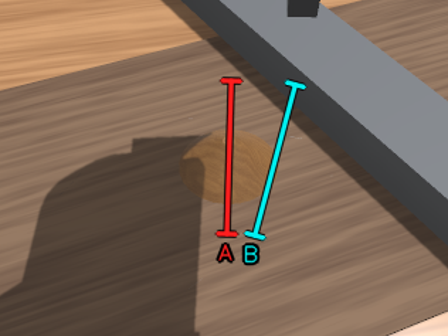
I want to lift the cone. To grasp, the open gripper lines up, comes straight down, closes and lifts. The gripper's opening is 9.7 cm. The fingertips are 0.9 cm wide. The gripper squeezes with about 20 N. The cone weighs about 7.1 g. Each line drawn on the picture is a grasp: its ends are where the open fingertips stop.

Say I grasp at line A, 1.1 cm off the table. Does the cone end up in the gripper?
No.
